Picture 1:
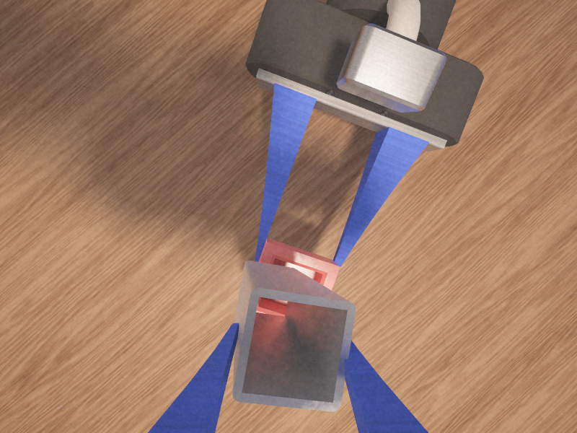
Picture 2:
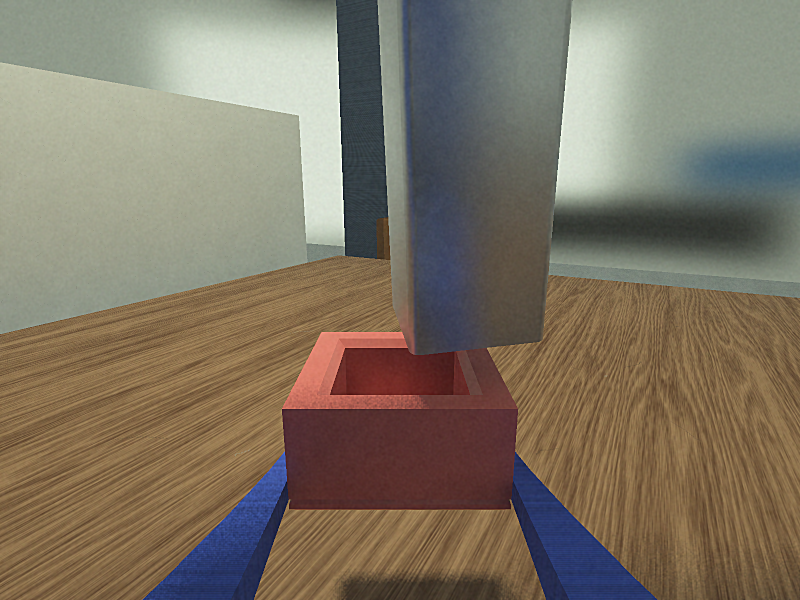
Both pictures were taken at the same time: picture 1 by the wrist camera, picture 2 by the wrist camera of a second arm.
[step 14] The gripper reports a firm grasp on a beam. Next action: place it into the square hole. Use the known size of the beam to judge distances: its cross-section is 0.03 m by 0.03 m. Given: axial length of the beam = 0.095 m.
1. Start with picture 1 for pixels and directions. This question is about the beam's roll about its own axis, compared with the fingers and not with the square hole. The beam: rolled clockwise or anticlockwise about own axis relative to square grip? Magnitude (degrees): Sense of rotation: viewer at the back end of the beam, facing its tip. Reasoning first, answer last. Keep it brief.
Across its tip, its midline runs from [240, 286] to [292, 294]
Square in the fingers, that would run from [239, 291] to [293, 289]
So it's rolled about 11° clockwise
So: clockwise, 11°
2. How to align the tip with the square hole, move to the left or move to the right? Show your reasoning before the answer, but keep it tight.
Tip at [266, 290], square hole at [291, 291]
Gap along the axis ≈ 10.6 mm
Pushed straight in, it lands at [266, 285]
Its miss has a component of 23.1 px to the left
Scale that way ≈ 1.68 px/mm
Offset = 23.1 / 1.68 = 13.8 mm
So: right
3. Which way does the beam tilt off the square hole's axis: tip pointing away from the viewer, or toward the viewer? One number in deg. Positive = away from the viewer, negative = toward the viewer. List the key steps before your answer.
If it were straight, the beam would be seen about 16° from end-on
It's seen about 11° from end-on
Its back end leans 16 - 11 = 5° toward the viewer, so its tip points away from the viewer
So: +5
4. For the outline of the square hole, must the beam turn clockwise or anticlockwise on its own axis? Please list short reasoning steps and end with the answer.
Across its tip, its midline runs from [240, 286] to [292, 294]
Matched to the square hole, that would run from [241, 282] to [291, 298]
So it's rolled about 9° anticlockwise
So: clockwise
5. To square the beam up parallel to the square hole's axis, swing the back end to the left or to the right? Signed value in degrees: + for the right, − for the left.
-5
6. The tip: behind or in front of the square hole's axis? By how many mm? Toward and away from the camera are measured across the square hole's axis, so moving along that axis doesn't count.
in front, 5.7 mm
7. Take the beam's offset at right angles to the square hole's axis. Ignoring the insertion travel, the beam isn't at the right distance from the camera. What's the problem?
It's too close to the camera.
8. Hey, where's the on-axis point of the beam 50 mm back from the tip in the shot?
[277, 311]
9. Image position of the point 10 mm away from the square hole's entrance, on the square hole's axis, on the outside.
[292, 296]
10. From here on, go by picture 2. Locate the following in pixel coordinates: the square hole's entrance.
[400, 362]
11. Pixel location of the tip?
[460, 320]
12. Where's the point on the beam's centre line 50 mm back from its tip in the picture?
[463, 95]
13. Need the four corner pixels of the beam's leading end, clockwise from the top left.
[391, 303], [498, 292], [546, 341], [410, 356]
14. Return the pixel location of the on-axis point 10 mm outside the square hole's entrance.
[400, 324]
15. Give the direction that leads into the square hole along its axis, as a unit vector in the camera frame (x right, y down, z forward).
[0.00, 0.97, 0.26]
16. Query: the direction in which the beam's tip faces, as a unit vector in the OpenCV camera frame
[0.04, 0.93, 0.37]
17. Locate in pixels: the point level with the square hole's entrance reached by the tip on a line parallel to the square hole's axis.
[459, 360]
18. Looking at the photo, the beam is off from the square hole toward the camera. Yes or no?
No
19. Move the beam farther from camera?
No
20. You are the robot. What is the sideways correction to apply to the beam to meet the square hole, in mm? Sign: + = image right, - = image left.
-14.7 mm
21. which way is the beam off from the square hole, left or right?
right
